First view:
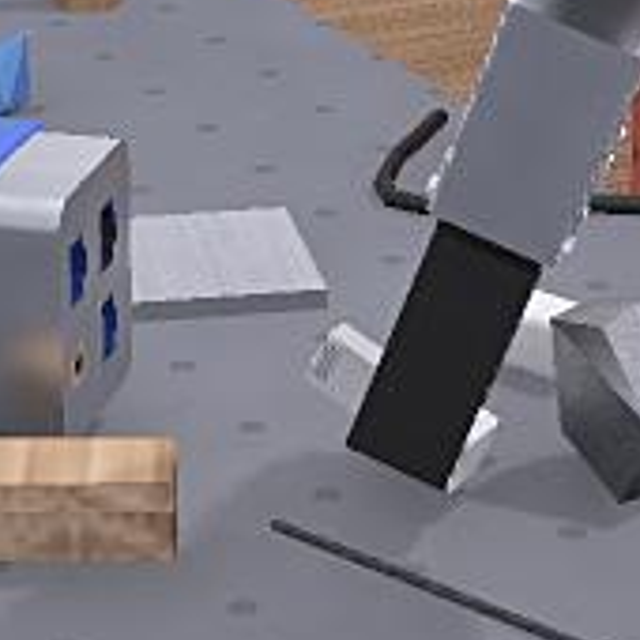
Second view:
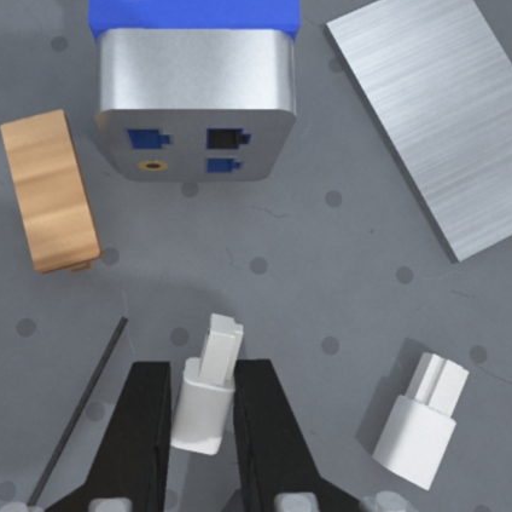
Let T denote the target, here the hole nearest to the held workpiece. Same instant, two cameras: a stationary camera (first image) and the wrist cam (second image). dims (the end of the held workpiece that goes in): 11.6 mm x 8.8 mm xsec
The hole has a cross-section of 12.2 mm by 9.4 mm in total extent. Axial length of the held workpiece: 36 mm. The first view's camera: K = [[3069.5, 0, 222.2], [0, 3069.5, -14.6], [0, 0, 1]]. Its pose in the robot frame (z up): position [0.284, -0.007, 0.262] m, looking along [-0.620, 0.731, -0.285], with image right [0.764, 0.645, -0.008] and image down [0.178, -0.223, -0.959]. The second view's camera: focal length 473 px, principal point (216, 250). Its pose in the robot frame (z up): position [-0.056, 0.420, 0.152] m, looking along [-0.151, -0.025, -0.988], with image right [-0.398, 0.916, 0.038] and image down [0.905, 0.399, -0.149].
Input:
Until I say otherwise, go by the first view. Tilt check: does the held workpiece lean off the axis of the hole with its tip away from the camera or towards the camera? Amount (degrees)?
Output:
Away, 2.2°

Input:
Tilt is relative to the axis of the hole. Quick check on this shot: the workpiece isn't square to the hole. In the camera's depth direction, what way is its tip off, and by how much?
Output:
Away from the camera, 2.2°

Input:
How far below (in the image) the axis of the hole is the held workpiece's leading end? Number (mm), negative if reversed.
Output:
0

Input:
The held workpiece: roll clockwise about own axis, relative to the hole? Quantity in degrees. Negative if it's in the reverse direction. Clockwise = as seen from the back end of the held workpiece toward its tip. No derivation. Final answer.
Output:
-0.4

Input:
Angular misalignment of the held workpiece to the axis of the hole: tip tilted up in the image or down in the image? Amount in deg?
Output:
Up, 28.7°
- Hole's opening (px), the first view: (108, 327)
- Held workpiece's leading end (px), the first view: (324, 350)
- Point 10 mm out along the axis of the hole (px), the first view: (156, 332)
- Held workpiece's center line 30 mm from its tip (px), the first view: (449, 440)
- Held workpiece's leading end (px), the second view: (223, 324)
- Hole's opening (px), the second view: (220, 165)
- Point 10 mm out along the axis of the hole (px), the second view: (220, 200)
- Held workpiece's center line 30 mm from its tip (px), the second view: (198, 417)
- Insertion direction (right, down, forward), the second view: [-0.02, -0.99, 0.15]
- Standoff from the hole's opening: 44 mm
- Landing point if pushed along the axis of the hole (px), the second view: (220, 165)
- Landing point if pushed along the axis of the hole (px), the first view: (108, 328)
